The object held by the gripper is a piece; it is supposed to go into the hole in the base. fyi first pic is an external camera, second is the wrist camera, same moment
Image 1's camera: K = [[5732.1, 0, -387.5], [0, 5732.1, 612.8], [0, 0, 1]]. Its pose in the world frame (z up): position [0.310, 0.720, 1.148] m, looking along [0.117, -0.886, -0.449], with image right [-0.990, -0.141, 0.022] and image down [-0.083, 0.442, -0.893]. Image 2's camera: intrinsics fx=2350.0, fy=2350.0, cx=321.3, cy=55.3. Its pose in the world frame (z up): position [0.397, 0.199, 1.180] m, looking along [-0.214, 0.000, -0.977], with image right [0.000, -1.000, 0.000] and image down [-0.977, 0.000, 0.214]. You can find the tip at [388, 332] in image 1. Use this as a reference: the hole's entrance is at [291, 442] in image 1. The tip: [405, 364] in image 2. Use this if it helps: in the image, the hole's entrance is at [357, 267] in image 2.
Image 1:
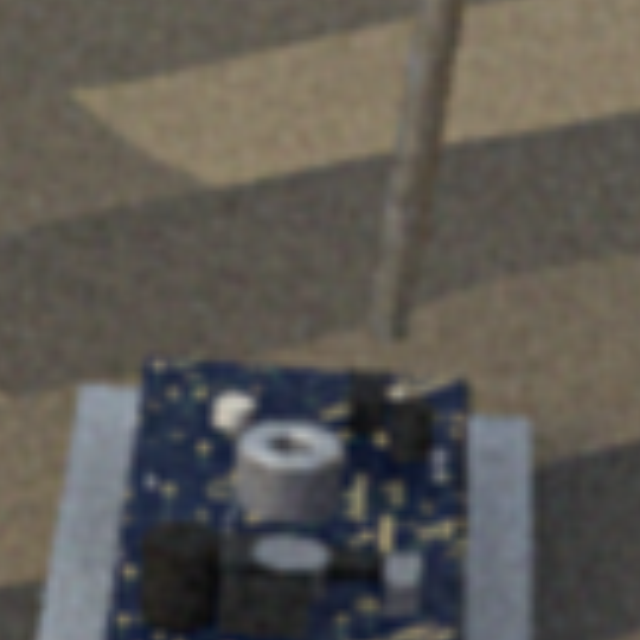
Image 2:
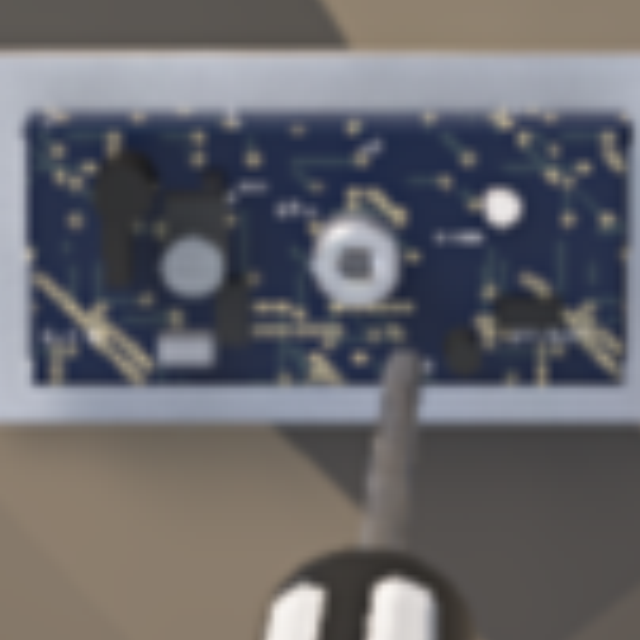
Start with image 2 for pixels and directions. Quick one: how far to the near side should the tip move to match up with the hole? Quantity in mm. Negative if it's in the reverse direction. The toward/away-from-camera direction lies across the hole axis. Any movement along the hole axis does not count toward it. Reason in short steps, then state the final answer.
Image 2: tip at [405, 364], hole at [357, 267]
Image 1: tip at [388, 332], hole at [291, 442]
Let g be the gap along the axis, d the offset away from image 2's camera, and s the offset to the right in image 2
s ≈ 4.8 mm
In image 2 it looks 11.7 mm out along the axis: 0.3 g + 0.95 d - 0.03 s = 11.7
In image 1 it looks 11.7 mm out along the axis: 0.91 g + 0.03 d + 0.42 s = 11.7
Solving: g = 10.3 mm, d = 9.2 mm
Final answer: 9.2
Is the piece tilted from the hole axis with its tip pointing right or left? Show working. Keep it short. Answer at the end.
Tip at [405, 364]
50 mm back along its center line: [379, 568]
If it were straight, that would be at [422, 541]
The difference has a component of 45.9 px left
At about 10.3 px/mm, that's 45.9 / 10.3 = 4.5 mm
Its tail end leans asin(4.5 / 50) = 5° that way, so its tip points right
Final answer: right
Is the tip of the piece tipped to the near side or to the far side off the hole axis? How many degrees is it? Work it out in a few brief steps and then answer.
If it were straight, the piece would be seen about 20° from end-on
It's seen about 23° from end-on
Its tail end leans 23 - 20 = 3° to the far side, so its tip points to the near side
Final answer: 3 deg to the near side
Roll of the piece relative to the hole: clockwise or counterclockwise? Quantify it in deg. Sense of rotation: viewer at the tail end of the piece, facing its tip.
Can't tell exactly from this view: somewhere between 6 deg clockwise and 34 deg counterclockwise. I'd look again from closer, or from another side.
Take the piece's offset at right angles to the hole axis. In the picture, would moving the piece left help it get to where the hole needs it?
Yes
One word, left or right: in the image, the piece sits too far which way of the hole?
right
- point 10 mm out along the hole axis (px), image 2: [358, 293]
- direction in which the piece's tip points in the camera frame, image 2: [0.08, -0.27, 0.96]
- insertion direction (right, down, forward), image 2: [0.00, -0.21, 0.98]
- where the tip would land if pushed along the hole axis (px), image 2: [402, 335]
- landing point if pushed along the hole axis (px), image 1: [380, 426]
